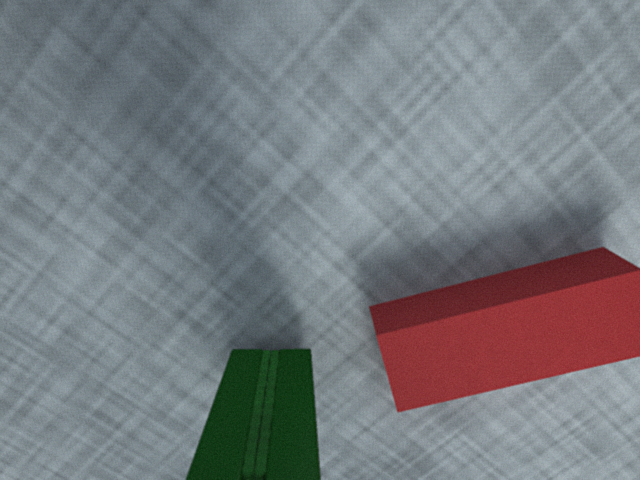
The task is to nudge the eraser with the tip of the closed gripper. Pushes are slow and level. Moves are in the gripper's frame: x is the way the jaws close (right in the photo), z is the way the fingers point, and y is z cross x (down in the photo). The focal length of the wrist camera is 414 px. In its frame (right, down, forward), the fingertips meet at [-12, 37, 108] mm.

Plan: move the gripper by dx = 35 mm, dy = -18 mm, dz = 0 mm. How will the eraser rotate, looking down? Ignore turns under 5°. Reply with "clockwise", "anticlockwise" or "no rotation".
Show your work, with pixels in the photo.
The push goes from [272, 381] to [412, 323].
In the photo, it goes mostly right.
The center of mass is at [499, 330]. Projected to the push's height, it's at [497, 326].
The push's line passes above the center of mass.
Pushing right, above the center of mass, turns it clockwise.
Answer: clockwise
